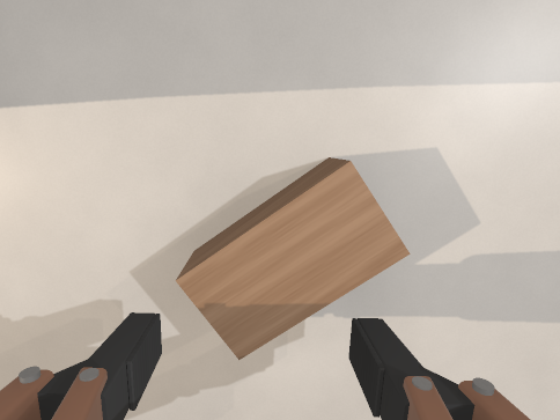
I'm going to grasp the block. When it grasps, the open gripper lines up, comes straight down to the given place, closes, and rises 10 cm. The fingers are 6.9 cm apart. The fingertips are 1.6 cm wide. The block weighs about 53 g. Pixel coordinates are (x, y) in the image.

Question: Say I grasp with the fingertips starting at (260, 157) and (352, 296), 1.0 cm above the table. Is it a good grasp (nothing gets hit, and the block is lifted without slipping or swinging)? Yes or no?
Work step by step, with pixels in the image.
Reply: Way in: clear.
The fingers overlap it by 2.4 cm from their tips.
Width at the pads: 3.7 cm
Once gripped, the pads press on it head-on.
Weight: about 53 g
Center of mass: (286, 252), 1.1 cm horizontally from the middle of where it's gripped
The pads can hold that.
Answer: Yes
